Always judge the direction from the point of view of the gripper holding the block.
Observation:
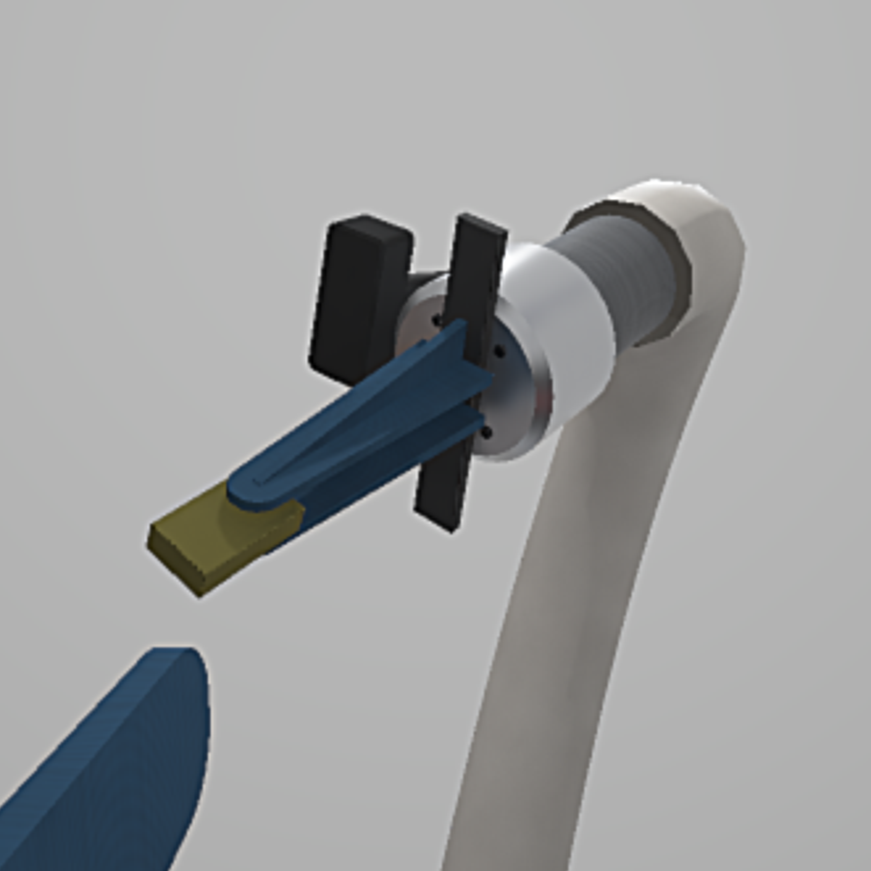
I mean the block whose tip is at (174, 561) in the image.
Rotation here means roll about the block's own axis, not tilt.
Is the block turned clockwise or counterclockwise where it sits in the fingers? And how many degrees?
counterclockwise, 10.2°
